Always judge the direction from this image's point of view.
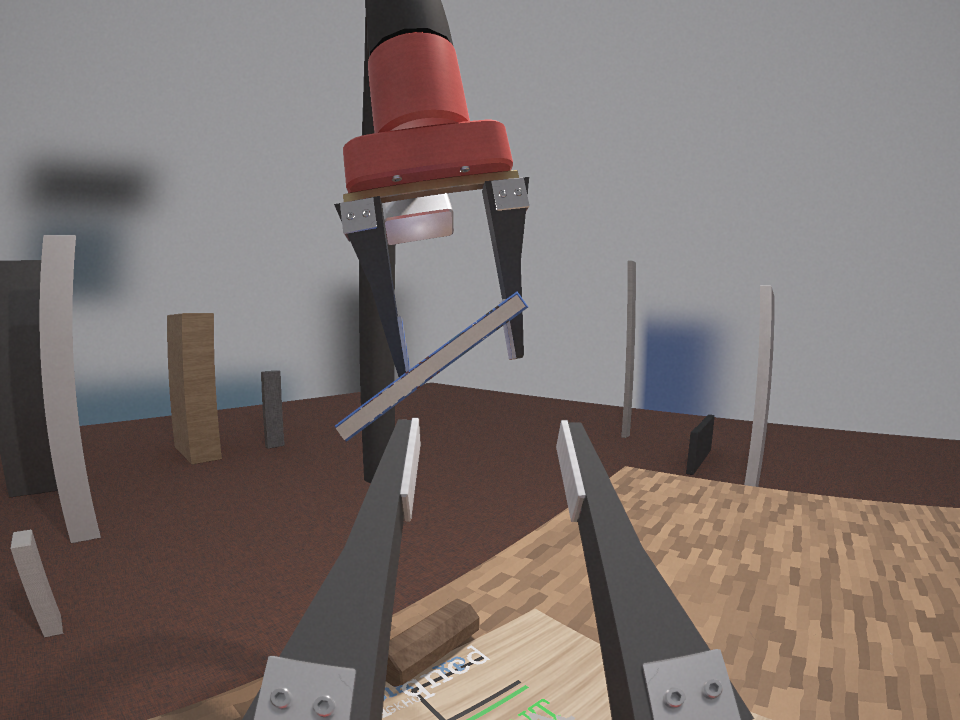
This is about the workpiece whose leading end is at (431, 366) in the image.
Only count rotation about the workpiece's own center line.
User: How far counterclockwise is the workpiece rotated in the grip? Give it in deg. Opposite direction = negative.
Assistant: 27
